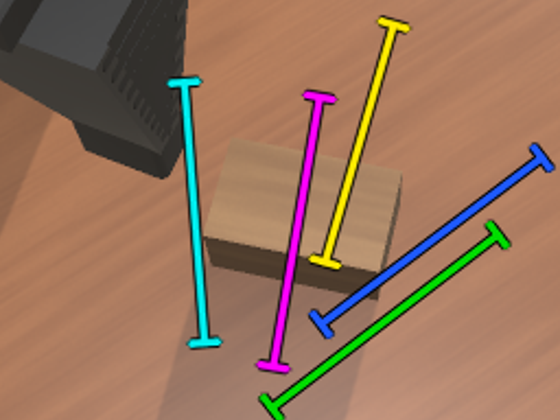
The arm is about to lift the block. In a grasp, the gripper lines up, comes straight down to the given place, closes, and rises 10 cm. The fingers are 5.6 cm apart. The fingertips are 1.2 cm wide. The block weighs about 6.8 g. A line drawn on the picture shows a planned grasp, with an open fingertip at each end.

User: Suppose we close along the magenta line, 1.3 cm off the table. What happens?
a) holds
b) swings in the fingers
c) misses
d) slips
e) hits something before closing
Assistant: a
